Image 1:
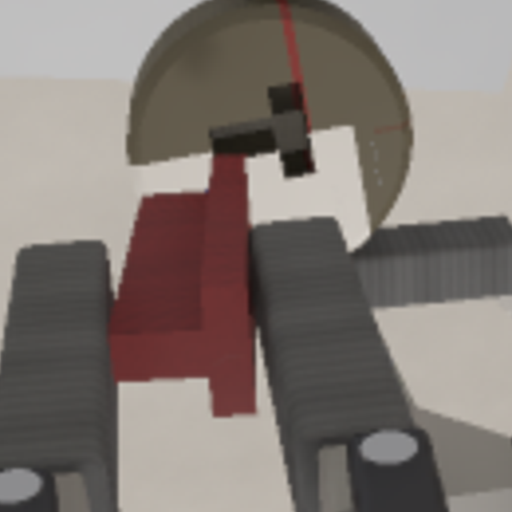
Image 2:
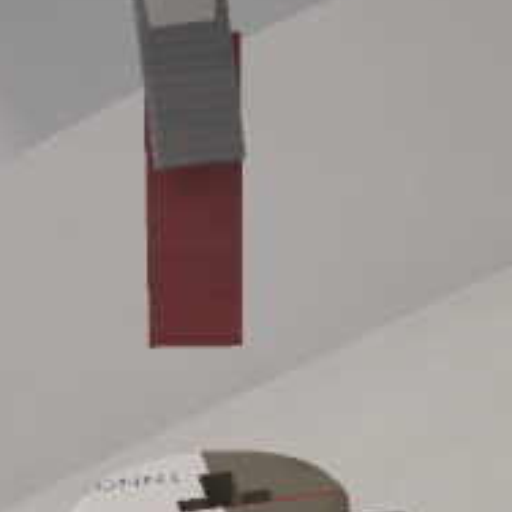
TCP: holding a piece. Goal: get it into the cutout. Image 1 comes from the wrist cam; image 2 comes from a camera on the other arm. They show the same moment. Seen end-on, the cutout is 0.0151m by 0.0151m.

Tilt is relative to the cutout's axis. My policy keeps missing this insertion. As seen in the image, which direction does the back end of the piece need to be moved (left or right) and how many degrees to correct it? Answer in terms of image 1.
Right, 3 degrees

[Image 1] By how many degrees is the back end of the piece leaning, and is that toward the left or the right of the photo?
3°, toward the left.

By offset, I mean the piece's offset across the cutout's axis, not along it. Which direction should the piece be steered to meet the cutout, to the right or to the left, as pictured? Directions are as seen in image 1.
It should be steered to the right.

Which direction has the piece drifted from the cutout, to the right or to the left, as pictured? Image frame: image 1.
It has drifted to the left.

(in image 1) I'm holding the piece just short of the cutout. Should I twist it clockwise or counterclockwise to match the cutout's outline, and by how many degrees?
Counterclockwise, 6 degrees.

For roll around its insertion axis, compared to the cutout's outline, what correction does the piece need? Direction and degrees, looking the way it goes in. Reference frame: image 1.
Counterclockwise 6°

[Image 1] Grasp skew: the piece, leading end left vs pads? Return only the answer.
No

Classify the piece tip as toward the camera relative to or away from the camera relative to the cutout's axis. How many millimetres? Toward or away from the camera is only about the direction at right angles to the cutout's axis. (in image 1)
Away, 1.6 mm

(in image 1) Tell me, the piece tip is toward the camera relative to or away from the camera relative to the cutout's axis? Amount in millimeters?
Away, 1.6 mm

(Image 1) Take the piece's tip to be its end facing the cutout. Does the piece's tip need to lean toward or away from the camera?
It needs to lean toward the camera.

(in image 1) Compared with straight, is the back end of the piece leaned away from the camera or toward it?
Toward the camera
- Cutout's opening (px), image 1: [260, 137]
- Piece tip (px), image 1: [196, 209]
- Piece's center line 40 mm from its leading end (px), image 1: [183, 321]
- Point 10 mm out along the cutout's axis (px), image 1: [264, 158]
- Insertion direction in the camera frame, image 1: [-0.03, -0.30, 0.95]
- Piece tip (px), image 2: [195, 339]
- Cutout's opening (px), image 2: [221, 489]
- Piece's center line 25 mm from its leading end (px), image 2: [192, 185]
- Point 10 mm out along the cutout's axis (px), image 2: [216, 429]
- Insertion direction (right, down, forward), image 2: [0.08, 0.94, 0.34]
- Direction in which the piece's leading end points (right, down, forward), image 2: [0.01, 0.96, 0.29]
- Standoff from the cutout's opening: 22.4 mm
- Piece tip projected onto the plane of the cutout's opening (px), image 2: [205, 467]
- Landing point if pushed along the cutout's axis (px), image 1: [193, 156]

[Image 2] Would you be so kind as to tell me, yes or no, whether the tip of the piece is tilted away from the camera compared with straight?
No
